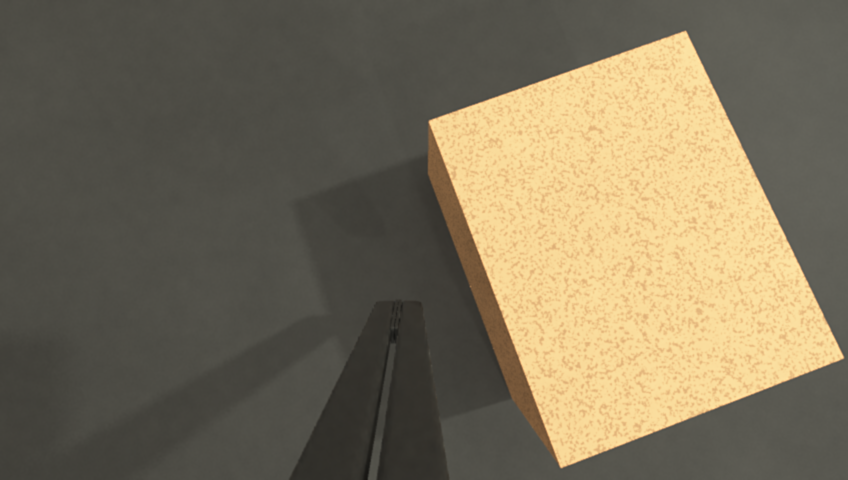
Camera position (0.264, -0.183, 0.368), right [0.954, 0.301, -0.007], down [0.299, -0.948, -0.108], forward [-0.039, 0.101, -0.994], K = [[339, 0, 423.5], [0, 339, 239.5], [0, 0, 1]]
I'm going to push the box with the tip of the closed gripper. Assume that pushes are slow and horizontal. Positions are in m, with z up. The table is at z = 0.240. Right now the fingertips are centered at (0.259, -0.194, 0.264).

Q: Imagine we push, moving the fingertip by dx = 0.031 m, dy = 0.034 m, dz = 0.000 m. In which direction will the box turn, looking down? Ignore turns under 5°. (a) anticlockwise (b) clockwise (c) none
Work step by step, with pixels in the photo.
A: The push goes from (399, 306) to (528, 231).
In the photo, it goes mostly right.
The center of mass is at (585, 243).
The push's line passes above the center of mass.
Pushing right, above the center of mass, turns it clockwise.
Answer: b
